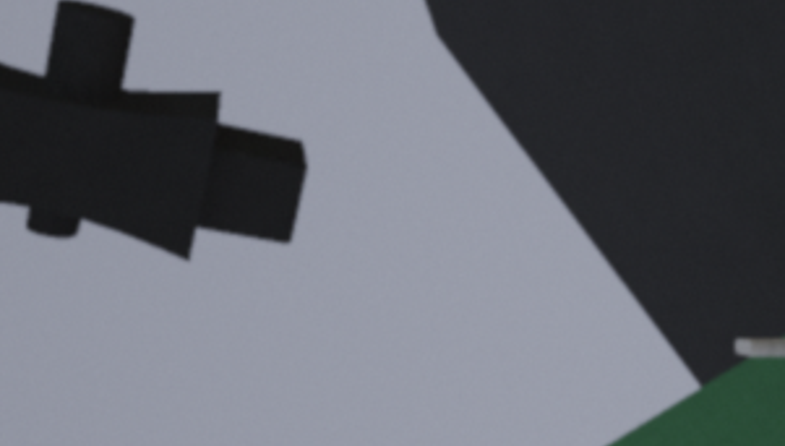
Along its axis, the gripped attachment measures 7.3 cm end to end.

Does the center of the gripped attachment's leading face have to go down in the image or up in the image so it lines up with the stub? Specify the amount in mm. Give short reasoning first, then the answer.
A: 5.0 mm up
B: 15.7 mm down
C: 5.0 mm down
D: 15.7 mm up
Leading end at (297, 191), stub at (743, 347)
Gap along the axis ≈ 48.3 mm
Pushed straight on, it lands at (723, 214)
Its miss has a component of 131.5 px up in the image
Scale that way ≈ 8.36 px/mm
Offset = 131.5 / 8.36 = 15.7 mm
Final answer: B
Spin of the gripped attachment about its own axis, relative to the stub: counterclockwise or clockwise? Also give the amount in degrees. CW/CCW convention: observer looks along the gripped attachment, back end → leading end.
Clockwise, 17 deg
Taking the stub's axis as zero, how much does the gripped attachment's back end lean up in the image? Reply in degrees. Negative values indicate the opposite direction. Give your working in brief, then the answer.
Leading end at (297, 191)
20 mm back along its center line: (83, 149)
If it were straight, that would be at (81, 179)
The difference has a component of 29.5 px up in the image
At about 10.03 px/mm, that's 29.5 / 10.03 = 2.9 mm
Its back end leans asin(2.9 / 20) = 8° that way, so its leading end points down in the image
Final answer: 8
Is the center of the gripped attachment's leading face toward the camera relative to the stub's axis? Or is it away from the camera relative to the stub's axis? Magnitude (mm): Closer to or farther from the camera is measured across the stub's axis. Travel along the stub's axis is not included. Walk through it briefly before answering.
Leading end at (297, 191), stub at (743, 347)
Gap along the axis ≈ 48.3 mm
Pushed straight on, it lands at (723, 214)
Its miss has a component of 24.0 px away from the camera
Scale that way ≈ 2.94 px/mm
Offset = 24.0 / 2.94 = 8.2 mm
Final answer: Away, 8.2 mm
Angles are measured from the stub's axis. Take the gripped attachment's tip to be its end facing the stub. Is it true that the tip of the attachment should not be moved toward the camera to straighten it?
No
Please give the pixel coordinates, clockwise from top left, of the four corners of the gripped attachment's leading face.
(303, 139), (308, 165), (290, 246), (287, 214)
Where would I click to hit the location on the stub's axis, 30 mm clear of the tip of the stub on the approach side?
(481, 344)
